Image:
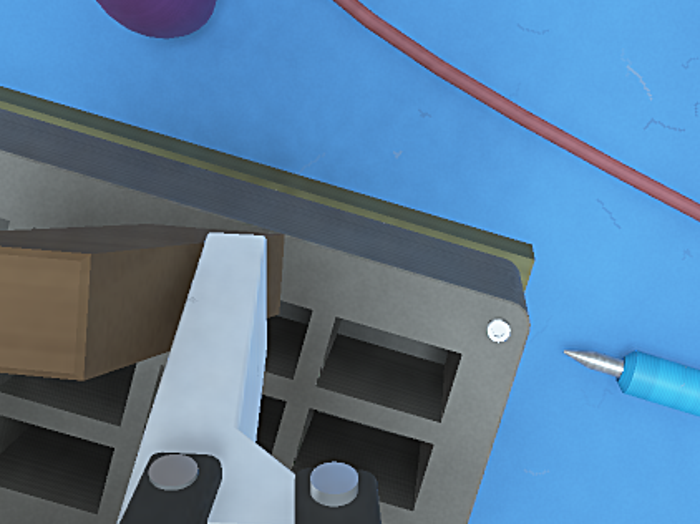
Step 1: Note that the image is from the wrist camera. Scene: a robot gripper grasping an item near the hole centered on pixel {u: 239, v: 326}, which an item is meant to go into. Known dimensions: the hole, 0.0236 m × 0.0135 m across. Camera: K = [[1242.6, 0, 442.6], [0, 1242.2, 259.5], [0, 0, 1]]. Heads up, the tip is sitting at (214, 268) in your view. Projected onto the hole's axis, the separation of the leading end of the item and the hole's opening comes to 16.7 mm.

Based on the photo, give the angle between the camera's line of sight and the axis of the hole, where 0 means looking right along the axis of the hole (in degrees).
17.3°
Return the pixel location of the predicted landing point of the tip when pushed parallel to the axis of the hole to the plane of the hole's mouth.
(233, 249)
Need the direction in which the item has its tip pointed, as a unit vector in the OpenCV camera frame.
[0.13, -0.05, 0.99]
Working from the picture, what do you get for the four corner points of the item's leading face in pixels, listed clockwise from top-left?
(153, 228), (281, 238), (276, 308), (149, 297)
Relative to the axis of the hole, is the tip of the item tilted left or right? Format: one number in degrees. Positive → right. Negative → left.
6.5
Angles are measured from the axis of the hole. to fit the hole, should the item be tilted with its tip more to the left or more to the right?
left
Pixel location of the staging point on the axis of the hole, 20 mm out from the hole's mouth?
(217, 356)
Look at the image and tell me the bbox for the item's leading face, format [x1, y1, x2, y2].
[149, 228, 281, 308]
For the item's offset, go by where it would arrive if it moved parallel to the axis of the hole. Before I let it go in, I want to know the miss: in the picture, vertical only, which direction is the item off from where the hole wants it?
Up
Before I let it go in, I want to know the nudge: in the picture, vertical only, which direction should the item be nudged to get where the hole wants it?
Down
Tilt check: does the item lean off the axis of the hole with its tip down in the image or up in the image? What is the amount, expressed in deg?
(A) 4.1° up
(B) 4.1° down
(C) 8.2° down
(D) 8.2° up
C
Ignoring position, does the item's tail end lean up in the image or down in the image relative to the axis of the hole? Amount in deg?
up, 8.2°
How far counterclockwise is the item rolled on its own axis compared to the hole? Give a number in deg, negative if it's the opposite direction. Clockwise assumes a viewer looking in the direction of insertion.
13.0
